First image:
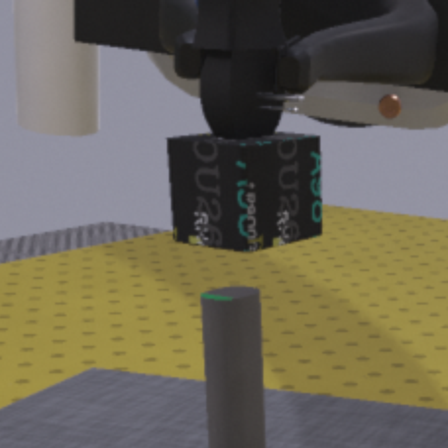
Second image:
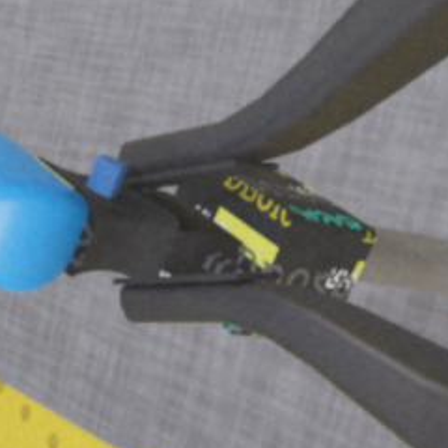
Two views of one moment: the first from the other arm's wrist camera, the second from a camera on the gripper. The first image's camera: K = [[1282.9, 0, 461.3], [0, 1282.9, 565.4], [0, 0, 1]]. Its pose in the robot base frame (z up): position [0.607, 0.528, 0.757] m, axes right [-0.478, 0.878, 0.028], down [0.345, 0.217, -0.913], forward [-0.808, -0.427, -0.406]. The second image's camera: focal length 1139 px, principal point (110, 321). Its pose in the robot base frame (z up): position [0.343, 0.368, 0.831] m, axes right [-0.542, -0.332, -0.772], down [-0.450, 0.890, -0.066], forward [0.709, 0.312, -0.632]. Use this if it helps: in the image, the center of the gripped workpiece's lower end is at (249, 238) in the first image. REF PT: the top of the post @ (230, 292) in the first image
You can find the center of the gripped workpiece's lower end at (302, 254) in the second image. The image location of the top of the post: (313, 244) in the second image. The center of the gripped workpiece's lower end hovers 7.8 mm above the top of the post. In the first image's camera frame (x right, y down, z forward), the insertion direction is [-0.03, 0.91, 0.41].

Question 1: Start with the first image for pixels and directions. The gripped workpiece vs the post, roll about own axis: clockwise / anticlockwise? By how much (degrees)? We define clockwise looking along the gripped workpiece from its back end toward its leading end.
2.5 degrees clockwise

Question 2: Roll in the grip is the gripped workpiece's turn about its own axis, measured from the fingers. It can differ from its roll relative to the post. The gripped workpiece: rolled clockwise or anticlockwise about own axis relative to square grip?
Clockwise

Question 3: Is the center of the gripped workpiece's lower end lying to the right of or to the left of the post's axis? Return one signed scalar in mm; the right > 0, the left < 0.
3.3

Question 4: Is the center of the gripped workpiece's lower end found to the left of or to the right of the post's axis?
Right

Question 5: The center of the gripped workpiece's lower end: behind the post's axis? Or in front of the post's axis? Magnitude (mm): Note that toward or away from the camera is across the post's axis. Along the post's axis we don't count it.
4.3 mm behind
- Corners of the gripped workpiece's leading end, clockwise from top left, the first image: (170, 241), (250, 225), (325, 235), (248, 253)
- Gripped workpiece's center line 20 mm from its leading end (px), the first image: (243, 107)
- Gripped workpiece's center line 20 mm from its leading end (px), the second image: (188, 236)
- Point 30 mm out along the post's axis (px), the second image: (148, 217)
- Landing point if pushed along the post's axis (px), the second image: (340, 260)
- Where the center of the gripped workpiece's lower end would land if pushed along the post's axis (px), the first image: (251, 286)

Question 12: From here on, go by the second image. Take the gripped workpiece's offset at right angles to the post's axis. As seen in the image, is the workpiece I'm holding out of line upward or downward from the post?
downward

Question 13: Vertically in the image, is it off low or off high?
Low
